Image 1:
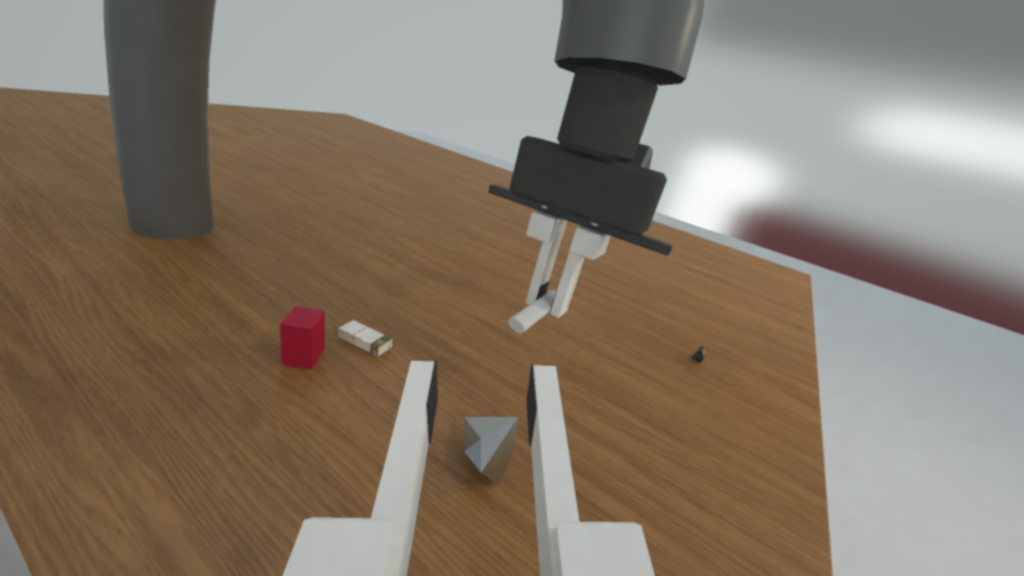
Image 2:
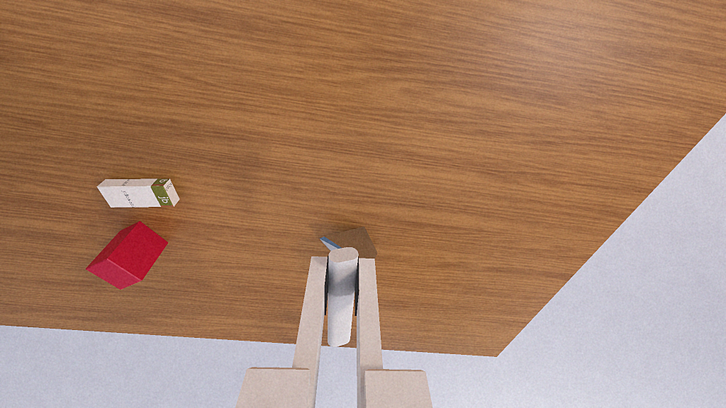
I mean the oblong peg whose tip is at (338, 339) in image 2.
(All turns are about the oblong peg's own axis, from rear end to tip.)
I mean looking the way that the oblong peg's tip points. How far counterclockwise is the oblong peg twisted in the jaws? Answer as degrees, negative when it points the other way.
18

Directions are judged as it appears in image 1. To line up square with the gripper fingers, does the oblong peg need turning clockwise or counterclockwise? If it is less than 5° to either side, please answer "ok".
counterclockwise

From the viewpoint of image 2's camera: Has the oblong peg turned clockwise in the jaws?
no

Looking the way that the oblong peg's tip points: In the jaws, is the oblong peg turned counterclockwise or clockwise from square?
counterclockwise

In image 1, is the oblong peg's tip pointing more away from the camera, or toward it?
toward
